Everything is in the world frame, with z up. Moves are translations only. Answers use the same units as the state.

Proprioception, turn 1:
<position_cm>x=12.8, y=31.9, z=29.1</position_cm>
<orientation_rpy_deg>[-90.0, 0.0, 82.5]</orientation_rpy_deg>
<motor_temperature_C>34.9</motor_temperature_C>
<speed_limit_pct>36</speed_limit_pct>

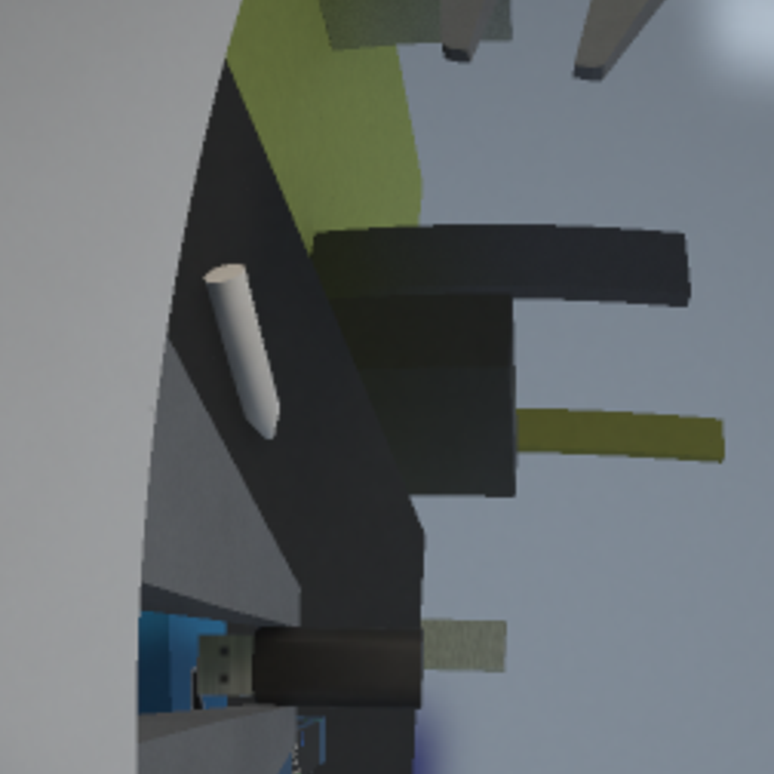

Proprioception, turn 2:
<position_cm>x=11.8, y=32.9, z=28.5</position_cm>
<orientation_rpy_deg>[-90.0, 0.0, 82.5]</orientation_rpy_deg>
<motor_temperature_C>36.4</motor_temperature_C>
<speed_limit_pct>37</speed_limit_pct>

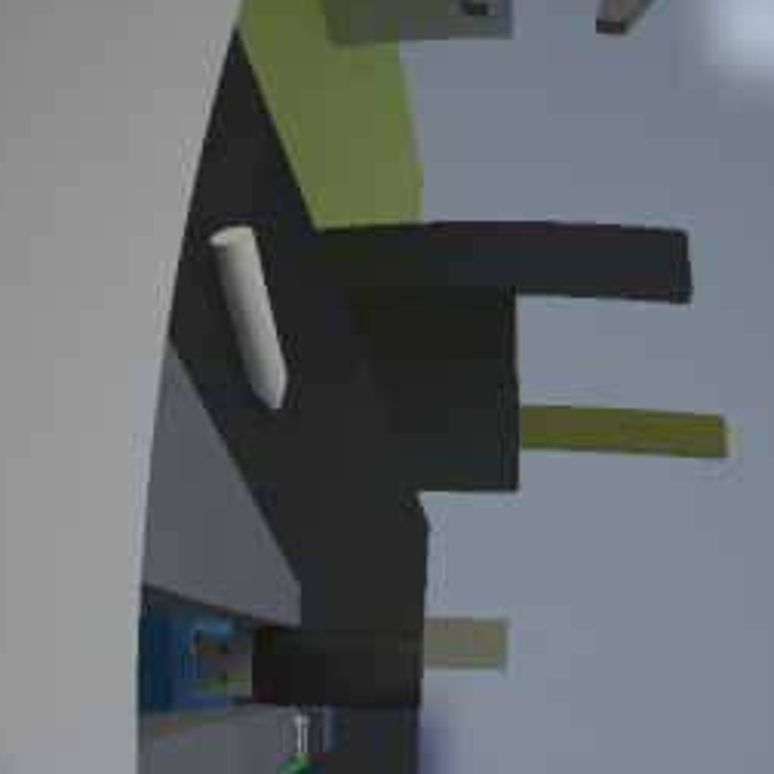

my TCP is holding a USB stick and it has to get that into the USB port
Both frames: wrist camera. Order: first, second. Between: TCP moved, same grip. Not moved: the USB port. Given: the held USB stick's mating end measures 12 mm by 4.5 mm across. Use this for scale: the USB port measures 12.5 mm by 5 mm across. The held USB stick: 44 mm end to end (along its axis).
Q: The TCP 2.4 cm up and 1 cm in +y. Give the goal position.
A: x=11.8, y=33.9, z=30.9
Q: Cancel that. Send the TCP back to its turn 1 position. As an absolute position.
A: x=12.8, y=31.9, z=29.1
